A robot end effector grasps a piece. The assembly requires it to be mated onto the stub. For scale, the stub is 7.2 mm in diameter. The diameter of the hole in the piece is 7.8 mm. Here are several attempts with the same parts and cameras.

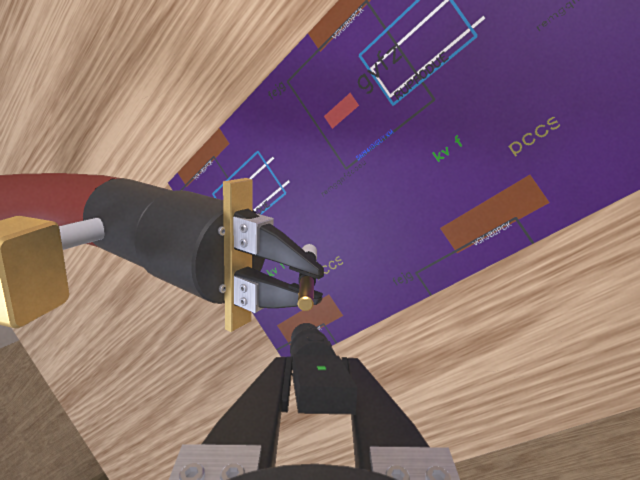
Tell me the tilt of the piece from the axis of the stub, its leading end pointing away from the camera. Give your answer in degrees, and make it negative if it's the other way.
+20

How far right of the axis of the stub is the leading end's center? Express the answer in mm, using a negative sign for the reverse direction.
+1

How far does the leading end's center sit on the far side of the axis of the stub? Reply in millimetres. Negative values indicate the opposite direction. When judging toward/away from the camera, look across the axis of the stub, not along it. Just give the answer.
-1
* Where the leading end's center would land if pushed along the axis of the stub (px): [308, 301]
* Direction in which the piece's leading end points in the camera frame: [-0.12, -0.01, 0.99]
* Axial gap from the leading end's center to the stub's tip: 28 mm

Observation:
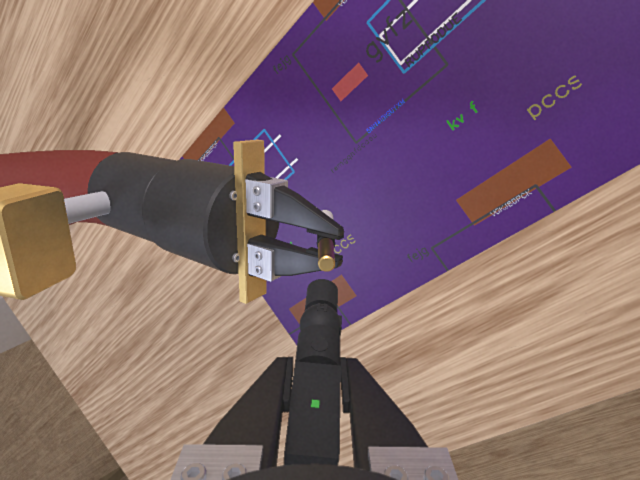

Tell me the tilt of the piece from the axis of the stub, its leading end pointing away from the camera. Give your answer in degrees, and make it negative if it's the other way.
-16

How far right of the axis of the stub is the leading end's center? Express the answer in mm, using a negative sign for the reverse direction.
-2

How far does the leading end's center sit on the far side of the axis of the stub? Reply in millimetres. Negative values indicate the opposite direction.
0
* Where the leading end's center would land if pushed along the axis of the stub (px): [322, 264]
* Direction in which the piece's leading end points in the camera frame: [0.05, -0.60, 0.80]
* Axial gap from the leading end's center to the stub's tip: 23 mm

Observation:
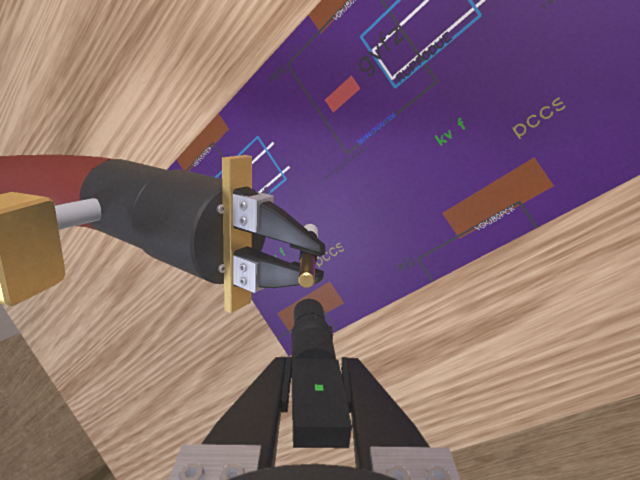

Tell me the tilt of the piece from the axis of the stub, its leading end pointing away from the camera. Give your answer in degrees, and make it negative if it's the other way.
+2

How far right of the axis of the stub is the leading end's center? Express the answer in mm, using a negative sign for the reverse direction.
+2
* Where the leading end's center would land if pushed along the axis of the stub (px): [310, 281]
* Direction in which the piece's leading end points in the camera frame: [-0.08, -0.32, 0.94]
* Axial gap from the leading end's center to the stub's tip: 26 mm

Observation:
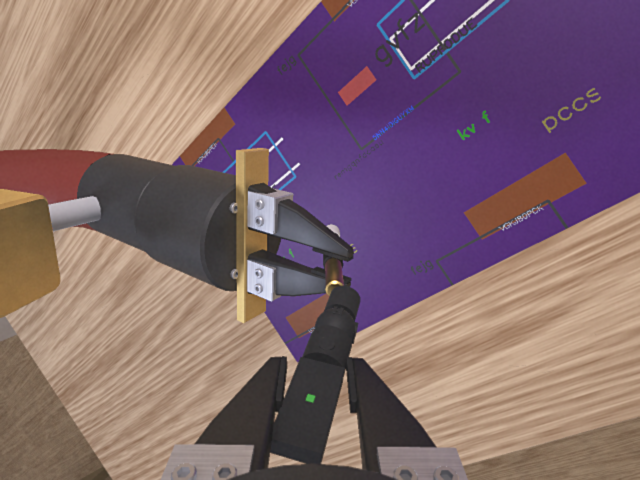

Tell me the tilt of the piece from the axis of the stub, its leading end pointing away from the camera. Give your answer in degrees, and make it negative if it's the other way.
-10

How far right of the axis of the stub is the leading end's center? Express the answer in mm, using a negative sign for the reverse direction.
+4
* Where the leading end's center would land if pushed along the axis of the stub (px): [344, 290]
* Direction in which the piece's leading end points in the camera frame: [0.26, -0.51, 0.82]
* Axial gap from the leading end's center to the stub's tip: 6 mm

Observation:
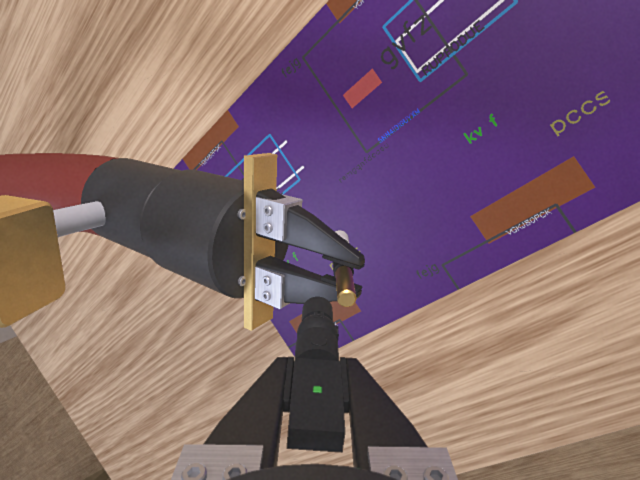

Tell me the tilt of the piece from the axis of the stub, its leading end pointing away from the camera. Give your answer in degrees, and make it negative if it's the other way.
0

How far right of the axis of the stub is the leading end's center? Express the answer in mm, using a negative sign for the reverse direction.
-11

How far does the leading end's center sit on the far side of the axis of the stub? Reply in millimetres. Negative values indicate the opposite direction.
+4
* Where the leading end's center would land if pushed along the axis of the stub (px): [317, 309]
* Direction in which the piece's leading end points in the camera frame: [0.00, -0.35, 0.94]
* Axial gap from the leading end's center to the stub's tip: 0 mm
